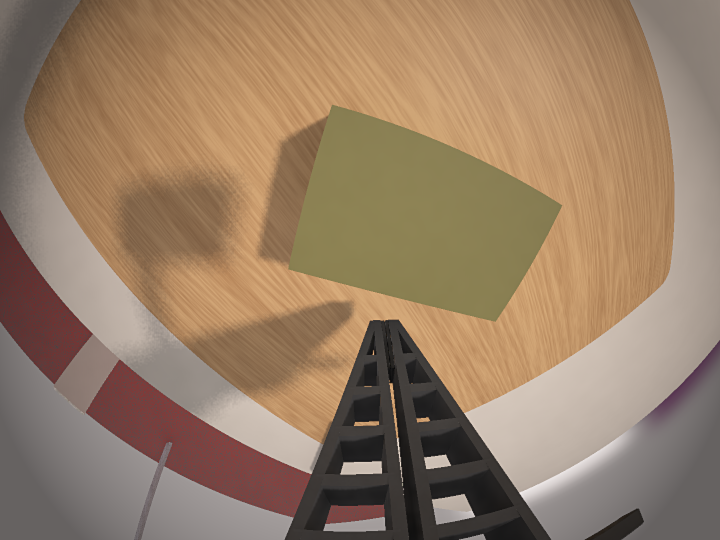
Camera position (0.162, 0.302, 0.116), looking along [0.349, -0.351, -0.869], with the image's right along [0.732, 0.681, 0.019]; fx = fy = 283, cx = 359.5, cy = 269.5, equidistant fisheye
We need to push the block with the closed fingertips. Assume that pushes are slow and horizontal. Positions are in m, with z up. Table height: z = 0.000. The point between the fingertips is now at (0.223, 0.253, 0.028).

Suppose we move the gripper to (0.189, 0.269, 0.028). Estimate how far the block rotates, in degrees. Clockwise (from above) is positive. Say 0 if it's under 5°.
20

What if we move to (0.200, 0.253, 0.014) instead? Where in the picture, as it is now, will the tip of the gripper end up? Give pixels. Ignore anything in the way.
(343, 278)

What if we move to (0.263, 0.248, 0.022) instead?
(430, 364)

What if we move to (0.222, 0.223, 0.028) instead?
(335, 362)
